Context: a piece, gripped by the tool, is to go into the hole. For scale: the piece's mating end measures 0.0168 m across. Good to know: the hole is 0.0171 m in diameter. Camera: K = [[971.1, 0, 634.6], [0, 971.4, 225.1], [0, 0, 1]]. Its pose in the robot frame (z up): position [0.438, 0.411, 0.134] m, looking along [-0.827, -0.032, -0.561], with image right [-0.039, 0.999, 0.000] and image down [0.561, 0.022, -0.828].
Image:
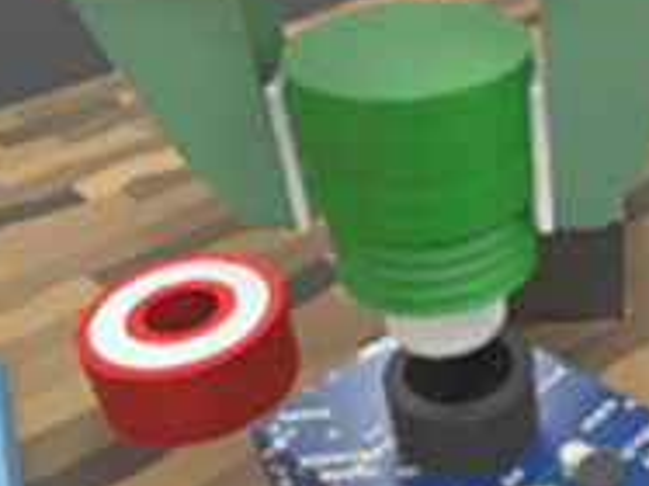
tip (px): (446, 318)
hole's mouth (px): (459, 366)
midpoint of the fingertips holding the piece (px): (432, 214)
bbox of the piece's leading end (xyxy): [390, 285, 501, 355]
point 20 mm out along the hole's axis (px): (445, 261)
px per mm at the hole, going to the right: 6.6
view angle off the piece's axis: 51°
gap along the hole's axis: 11.9 mm
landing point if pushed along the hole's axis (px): (455, 379)
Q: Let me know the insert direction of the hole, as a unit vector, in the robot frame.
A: [0.00, 0.00, -1.00]
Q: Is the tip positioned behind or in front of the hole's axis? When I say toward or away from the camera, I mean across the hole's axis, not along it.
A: in front
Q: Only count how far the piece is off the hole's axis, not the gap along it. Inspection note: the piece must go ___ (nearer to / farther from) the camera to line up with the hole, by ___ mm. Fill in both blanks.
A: Farther from, 2.8 mm
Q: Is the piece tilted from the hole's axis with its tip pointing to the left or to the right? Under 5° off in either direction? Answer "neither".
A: neither
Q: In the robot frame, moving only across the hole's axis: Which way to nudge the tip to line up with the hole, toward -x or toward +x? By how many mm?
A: 2.9 mm -x
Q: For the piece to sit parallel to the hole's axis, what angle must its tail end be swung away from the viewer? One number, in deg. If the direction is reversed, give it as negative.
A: 0
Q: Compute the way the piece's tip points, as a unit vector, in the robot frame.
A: [0.00, 0.00, -1.00]
